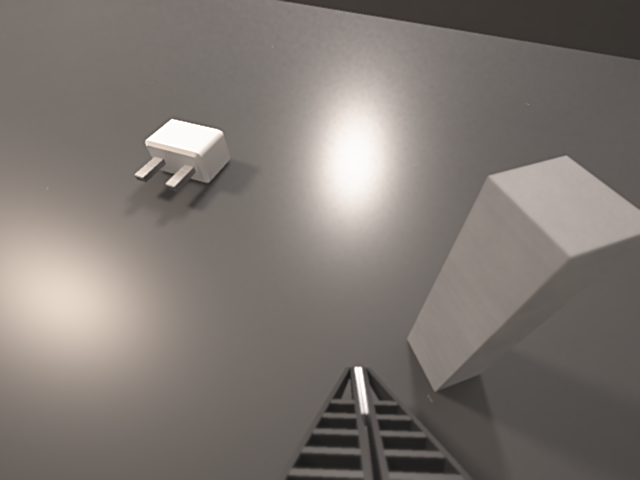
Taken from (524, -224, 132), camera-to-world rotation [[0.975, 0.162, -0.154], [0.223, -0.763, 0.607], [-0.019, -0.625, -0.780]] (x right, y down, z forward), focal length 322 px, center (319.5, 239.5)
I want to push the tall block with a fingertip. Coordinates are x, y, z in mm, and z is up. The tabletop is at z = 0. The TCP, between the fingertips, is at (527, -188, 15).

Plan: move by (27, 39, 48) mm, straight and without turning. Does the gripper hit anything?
Yes
